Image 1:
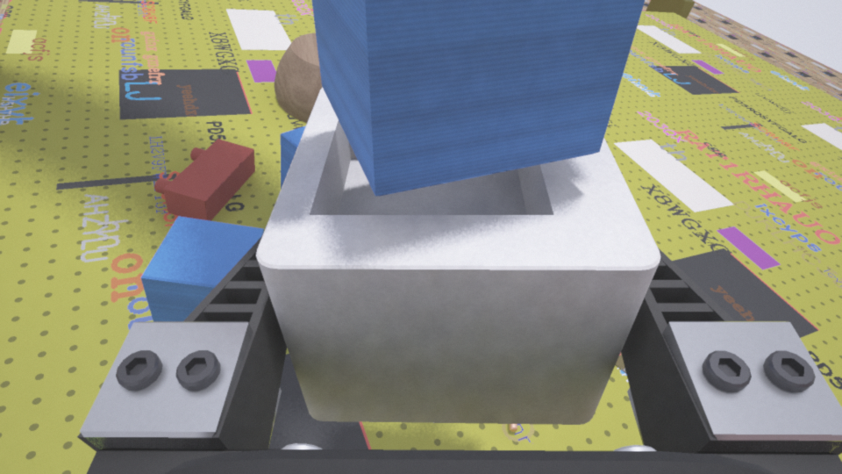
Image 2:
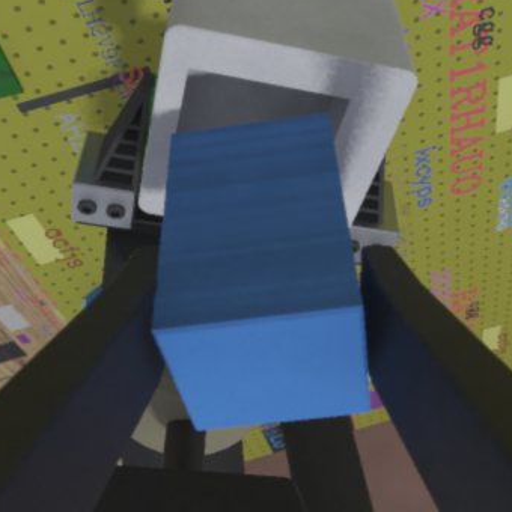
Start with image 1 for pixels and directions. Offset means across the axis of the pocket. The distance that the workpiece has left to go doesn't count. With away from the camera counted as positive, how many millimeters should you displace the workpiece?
3.0 mm
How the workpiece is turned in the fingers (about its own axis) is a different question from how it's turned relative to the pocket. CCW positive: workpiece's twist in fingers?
+8°
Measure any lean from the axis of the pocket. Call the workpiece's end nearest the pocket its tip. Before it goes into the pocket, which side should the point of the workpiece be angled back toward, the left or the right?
It should be angled back toward the right.
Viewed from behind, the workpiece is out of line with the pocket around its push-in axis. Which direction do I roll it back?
Clockwise
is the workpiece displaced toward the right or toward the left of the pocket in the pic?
toward the right
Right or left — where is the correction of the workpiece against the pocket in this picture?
Left
